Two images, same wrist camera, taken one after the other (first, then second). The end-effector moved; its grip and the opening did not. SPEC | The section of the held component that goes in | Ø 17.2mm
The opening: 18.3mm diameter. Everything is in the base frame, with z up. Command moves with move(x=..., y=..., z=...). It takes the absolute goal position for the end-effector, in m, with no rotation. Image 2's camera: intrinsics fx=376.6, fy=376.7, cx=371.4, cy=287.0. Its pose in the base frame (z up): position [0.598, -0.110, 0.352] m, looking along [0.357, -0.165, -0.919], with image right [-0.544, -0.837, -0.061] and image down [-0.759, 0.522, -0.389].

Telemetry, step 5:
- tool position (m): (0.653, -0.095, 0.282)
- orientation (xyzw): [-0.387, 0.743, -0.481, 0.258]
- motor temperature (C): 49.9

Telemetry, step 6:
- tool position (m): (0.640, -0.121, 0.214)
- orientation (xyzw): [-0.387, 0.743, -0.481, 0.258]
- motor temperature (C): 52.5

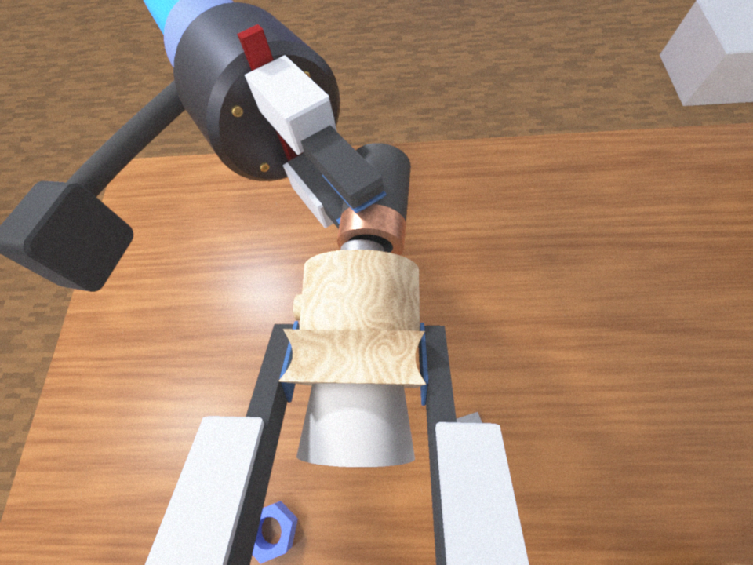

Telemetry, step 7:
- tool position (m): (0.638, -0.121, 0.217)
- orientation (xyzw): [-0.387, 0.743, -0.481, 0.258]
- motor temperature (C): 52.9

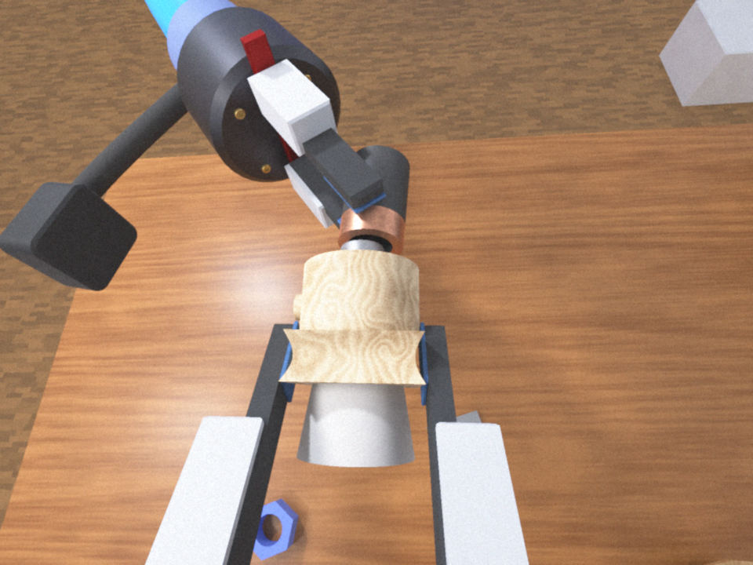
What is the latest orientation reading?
[-0.387, 0.743, -0.481, 0.258]
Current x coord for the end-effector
0.638
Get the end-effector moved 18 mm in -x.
move(x=0.620, y=-0.121, z=0.217)
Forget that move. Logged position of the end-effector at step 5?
(0.653, -0.095, 0.282)
